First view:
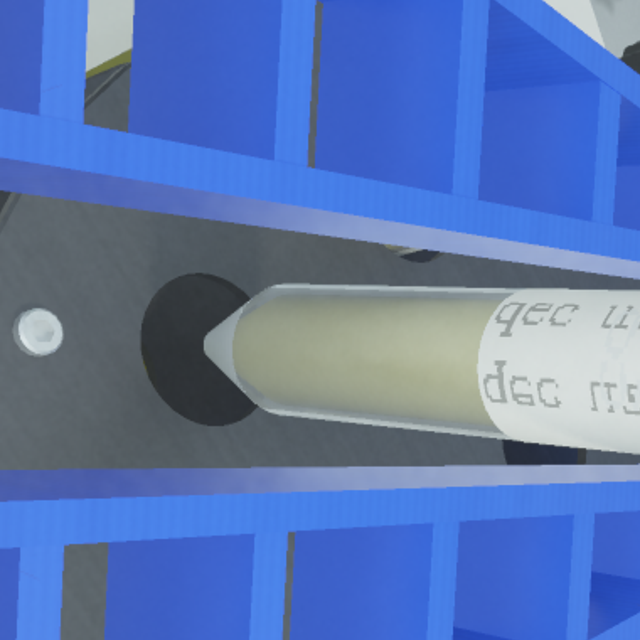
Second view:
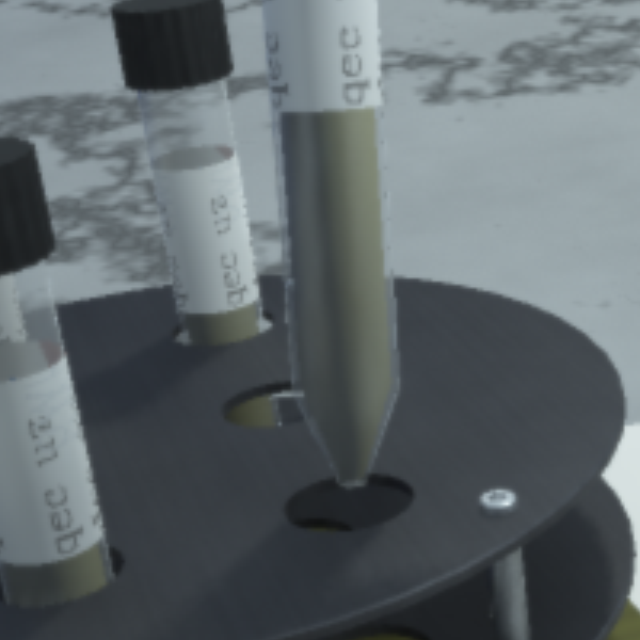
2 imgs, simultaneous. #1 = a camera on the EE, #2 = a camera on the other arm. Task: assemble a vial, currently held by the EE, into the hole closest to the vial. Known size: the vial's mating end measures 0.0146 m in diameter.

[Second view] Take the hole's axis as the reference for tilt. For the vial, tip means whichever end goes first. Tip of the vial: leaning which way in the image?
Left

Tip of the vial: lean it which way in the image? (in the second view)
Right

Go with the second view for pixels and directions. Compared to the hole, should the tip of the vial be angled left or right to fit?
Right.

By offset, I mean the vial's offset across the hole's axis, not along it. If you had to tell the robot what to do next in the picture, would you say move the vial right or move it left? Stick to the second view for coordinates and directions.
I'd say move it left.

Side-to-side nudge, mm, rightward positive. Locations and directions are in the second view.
-0.9 mm

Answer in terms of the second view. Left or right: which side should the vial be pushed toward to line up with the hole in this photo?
left

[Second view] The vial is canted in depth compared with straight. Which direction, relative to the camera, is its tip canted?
Toward the camera

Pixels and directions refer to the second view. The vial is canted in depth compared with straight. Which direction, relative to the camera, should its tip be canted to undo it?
Away from the camera

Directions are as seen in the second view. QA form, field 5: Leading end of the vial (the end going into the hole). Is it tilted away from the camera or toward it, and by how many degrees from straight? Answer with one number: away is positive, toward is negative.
-10°
